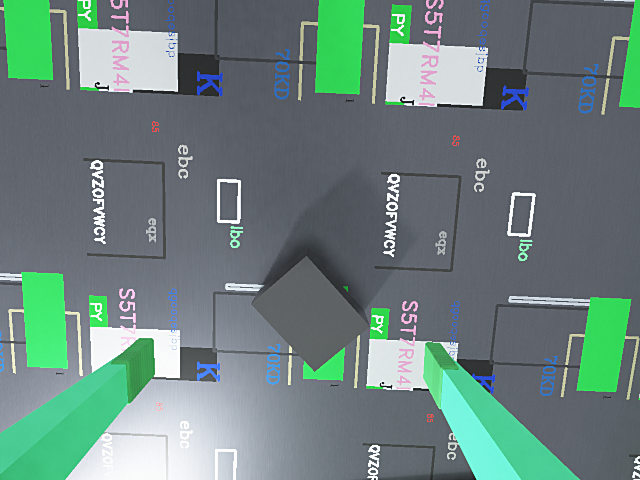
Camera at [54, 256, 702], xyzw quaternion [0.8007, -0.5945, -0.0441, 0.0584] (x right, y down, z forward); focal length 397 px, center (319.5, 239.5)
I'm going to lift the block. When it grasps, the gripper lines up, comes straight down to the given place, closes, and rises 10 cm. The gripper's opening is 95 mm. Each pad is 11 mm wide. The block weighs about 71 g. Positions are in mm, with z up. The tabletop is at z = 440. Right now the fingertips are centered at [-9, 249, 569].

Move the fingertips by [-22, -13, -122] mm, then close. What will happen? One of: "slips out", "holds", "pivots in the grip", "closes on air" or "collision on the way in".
holds

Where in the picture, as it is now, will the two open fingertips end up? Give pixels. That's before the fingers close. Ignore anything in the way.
[241, 311] and [384, 313]

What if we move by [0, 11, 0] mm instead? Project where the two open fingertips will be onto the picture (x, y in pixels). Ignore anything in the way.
[124, 347] and [393, 351]

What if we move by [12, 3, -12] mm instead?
[166, 312] and [417, 315]
